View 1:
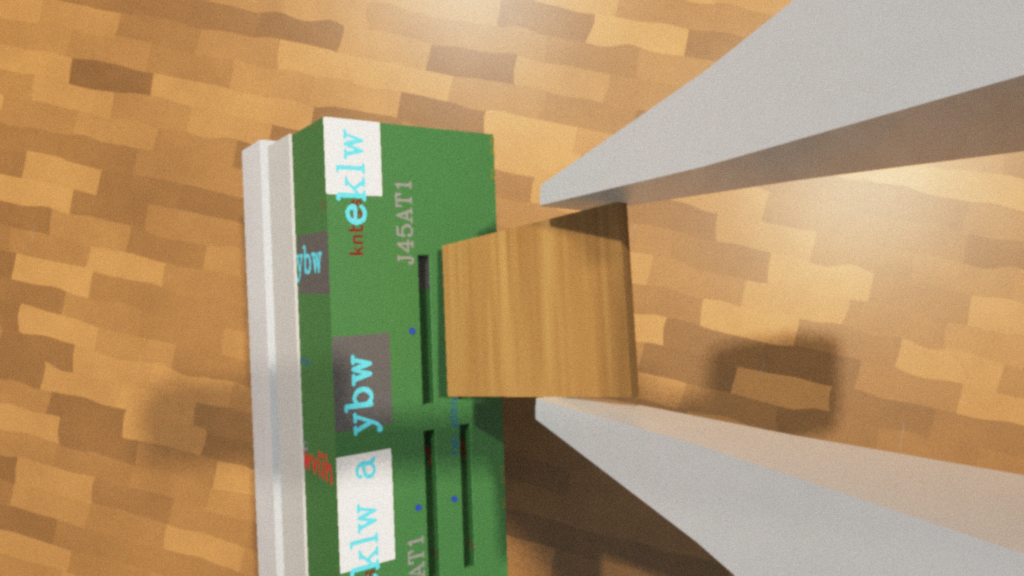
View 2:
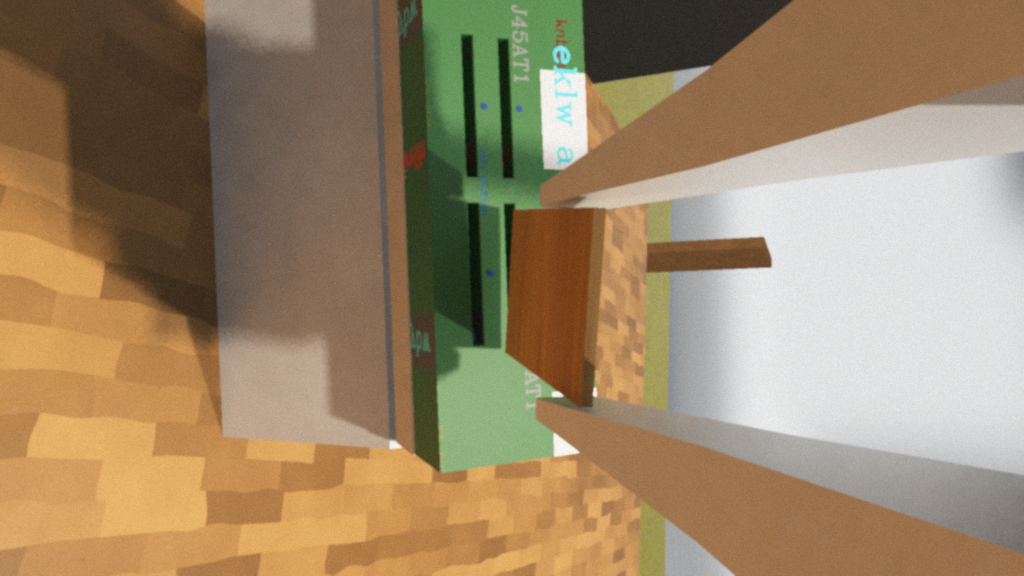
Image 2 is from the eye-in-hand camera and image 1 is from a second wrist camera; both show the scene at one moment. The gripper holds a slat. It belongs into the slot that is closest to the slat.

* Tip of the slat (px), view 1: x=448, y=320
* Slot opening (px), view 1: x=426, y=329
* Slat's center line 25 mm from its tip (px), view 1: x=503, y=313
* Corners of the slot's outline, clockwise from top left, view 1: x=418, y=255, x=429, y=255, x=434, y=402, x=423, y=404
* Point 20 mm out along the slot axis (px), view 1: x=458, y=332
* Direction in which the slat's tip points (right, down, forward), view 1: [-0.68, 0.11, 0.72]
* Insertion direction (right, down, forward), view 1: [-0.57, 0.00, 0.82]
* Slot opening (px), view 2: x=512, y=272
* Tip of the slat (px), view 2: x=513, y=281
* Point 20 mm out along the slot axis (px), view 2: x=537, y=271
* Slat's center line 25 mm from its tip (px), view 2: x=536, y=289
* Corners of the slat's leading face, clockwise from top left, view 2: x=513, y=209, x=523, y=210, x=514, y=352, x=504, y=352
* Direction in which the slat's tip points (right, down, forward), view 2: [-0.26, -0.10, 0.96]
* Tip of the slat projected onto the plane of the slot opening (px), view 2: x=503, y=282
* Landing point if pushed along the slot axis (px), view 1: x=435, y=319
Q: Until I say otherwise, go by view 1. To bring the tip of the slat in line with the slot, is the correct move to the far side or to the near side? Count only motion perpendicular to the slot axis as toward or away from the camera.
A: Near side
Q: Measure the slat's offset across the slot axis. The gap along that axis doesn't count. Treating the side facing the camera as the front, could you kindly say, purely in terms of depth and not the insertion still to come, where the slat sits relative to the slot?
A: Behind it
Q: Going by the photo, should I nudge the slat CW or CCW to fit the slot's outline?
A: Nudge it 4° CCW.
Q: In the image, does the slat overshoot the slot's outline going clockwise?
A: Yes.
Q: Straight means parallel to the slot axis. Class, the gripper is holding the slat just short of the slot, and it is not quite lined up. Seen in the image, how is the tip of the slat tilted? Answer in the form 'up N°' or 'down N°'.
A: down 7°
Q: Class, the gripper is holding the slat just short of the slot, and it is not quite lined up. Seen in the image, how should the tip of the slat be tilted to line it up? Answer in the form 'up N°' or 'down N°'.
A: up 7°
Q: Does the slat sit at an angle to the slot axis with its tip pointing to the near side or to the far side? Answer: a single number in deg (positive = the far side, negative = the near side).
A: -8
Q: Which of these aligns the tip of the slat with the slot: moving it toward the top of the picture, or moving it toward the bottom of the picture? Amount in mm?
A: 3.5 mm down
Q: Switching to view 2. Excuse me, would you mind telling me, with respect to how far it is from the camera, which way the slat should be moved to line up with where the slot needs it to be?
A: Farther from the camera
